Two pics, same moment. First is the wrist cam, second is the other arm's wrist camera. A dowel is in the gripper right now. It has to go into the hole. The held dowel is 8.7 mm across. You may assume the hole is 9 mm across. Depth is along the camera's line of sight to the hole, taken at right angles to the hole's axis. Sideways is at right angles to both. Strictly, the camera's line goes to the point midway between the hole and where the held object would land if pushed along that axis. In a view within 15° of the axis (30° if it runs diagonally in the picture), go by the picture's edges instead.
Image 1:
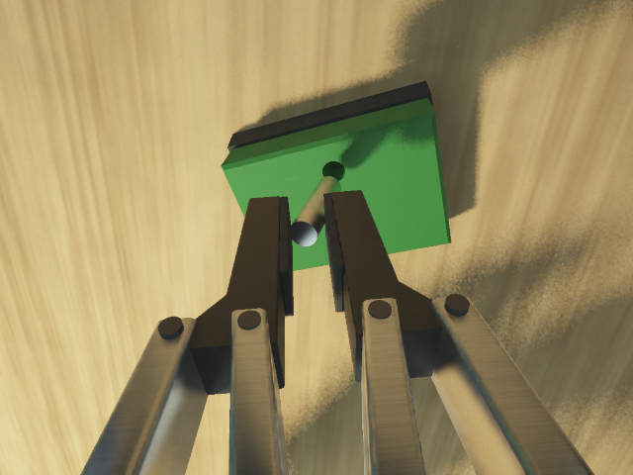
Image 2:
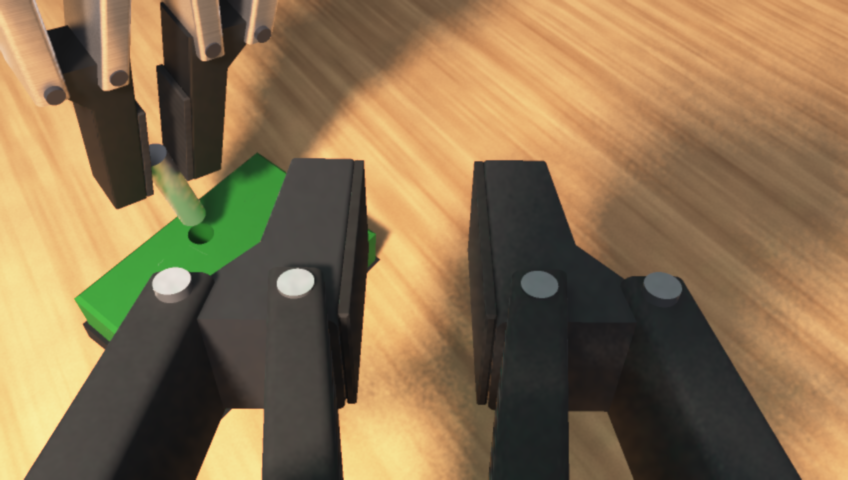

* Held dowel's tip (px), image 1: (329, 187)
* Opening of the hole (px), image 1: (333, 171)
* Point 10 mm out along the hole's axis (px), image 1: (332, 183)
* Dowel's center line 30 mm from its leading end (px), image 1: (306, 228)
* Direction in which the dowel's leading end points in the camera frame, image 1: [0.26, -0.52, 0.81]
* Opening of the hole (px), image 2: (201, 233)
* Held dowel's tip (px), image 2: (193, 215)
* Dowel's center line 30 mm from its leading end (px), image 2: (156, 161)
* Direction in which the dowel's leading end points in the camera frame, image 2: [0.10, 0.51, 0.86]
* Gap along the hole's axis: 12.1 mm
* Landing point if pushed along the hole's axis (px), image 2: (199, 235)
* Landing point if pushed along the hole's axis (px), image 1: (331, 172)
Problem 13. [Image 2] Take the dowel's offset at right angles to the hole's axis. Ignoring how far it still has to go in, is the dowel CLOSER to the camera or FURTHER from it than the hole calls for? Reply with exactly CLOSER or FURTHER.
CLOSER
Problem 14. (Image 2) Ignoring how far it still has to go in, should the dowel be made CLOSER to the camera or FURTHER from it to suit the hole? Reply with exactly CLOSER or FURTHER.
FURTHER
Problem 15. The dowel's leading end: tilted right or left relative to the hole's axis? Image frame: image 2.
Right
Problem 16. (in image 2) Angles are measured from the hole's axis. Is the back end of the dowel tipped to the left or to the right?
left
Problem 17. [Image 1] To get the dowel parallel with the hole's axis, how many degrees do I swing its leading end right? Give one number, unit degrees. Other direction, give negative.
-11
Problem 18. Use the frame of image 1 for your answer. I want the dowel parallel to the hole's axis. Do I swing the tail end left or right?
Right
